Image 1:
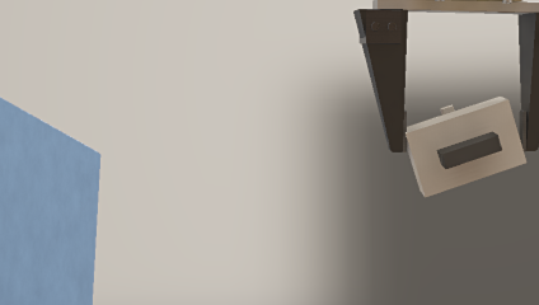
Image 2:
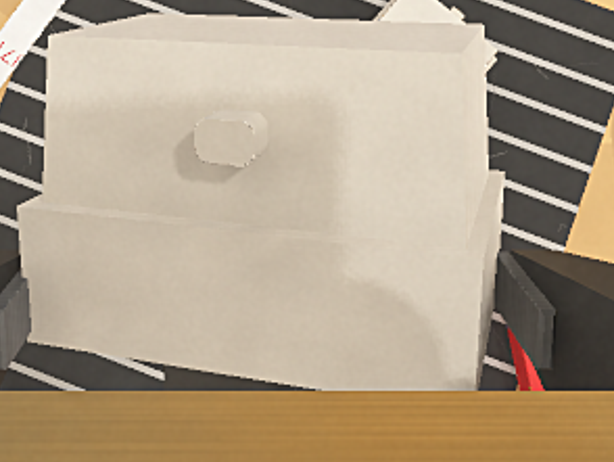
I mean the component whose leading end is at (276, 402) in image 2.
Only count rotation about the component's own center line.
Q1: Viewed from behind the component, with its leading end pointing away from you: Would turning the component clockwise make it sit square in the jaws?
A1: no
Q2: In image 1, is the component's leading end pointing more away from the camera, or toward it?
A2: toward
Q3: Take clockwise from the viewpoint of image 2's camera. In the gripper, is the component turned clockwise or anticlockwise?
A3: clockwise
